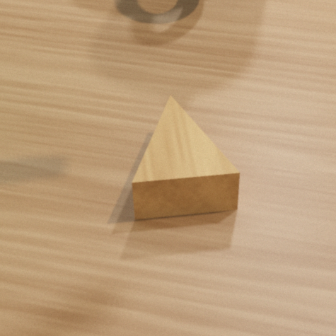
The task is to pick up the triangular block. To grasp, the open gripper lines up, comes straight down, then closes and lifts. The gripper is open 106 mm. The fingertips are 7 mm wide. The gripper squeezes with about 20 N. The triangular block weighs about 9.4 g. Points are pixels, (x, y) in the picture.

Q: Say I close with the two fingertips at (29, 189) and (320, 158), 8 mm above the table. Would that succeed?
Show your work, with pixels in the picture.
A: Way in: clear.
The fingers overlap it by 10 mm from their tips.
Width at the pads: 28 mm
Once gripped, the pads press on it about 20° from head-on.
Weight: about 9.4 g
Center of mass: (180, 166), 3 mm horizontally from the middle of where it's gripped
The pads can hold that.
Answer: Yes.
